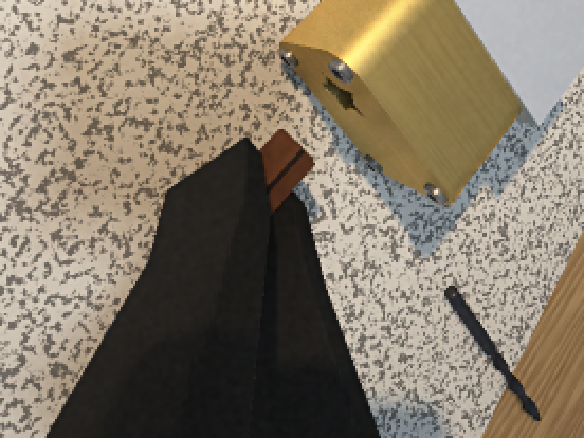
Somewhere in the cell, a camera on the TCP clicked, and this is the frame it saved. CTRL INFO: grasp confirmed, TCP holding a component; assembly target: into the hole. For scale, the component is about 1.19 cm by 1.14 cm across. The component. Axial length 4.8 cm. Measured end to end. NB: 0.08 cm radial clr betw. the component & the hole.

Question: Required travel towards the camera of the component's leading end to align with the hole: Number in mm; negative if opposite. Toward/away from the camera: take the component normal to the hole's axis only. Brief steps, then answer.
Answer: Tip at [297, 143], hole at [340, 95]
Gap along the axis ≈ 16.1 mm
Pushed straight in, it lands at [342, 95]
Its miss has a component of 1.8 px nearer to the camera
Scale that way ≈ 1.11 px/mm
Offset = 1.8 / 1.11 = 1.6 mm
=> -1.6
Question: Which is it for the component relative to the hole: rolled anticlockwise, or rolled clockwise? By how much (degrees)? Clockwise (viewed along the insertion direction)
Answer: Clockwise, 2°
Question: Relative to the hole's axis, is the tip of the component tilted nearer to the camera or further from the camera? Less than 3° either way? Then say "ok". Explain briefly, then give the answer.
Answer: If it were straight, the component would be seen about 80° from end-on
It's seen about 87° from end-on
Its rear end leans 87 - 80 = 7° further from the camera, so its tip points nearer to the camera
=> Nearer
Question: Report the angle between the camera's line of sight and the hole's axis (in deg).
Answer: 74°
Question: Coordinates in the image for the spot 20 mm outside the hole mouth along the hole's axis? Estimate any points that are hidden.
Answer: [285, 155]
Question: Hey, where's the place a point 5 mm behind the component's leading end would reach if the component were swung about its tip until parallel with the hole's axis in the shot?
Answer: [283, 159]
